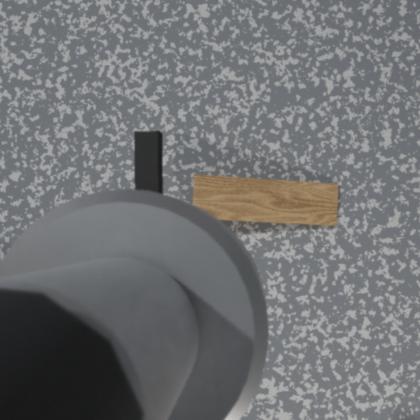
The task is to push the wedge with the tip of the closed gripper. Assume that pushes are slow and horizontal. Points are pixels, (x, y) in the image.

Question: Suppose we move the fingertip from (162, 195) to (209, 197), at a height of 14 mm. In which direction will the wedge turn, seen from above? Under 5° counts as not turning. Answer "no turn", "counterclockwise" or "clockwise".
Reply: no turn
